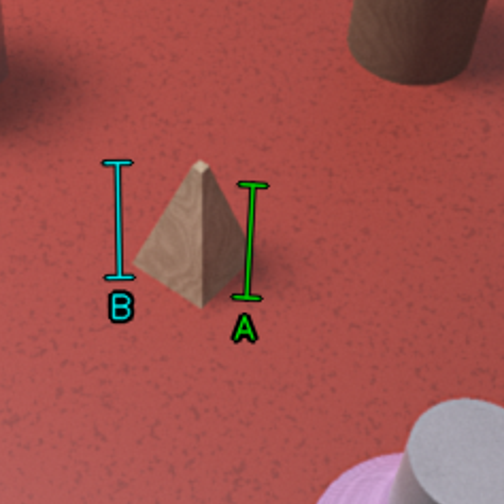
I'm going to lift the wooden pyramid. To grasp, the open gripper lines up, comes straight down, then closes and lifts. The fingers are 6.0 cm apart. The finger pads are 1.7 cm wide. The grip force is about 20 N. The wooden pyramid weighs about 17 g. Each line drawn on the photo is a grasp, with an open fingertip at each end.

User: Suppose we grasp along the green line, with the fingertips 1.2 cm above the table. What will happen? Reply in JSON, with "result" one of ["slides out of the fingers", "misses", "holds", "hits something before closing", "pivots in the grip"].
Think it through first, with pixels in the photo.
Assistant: Open fingertips: (246, 297) and (253, 185)
Way in: clear.
The fingers overlap it by 1.8 cm from their tips.
They meet a corner or a slope.
That's too steep for friction to hold.
Answer: {"result": "slides out of the fingers"}
